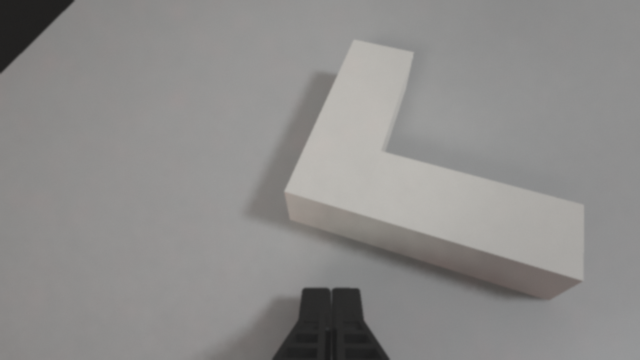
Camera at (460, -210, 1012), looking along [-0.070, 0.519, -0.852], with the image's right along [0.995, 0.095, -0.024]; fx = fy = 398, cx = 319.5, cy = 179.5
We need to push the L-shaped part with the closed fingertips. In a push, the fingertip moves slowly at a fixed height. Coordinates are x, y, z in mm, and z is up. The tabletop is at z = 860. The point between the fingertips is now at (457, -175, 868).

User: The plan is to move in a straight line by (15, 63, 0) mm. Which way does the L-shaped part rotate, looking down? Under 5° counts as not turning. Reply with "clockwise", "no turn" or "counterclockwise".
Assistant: clockwise

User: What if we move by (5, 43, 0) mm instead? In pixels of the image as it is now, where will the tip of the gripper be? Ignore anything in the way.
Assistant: (352, 201)

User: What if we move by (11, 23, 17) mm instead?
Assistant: (367, 228)
